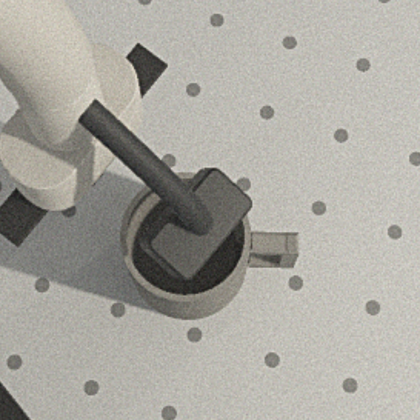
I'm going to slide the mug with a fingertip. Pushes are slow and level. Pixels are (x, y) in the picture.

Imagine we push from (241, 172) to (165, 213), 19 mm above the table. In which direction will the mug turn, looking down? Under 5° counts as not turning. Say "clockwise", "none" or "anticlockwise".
anticlockwise
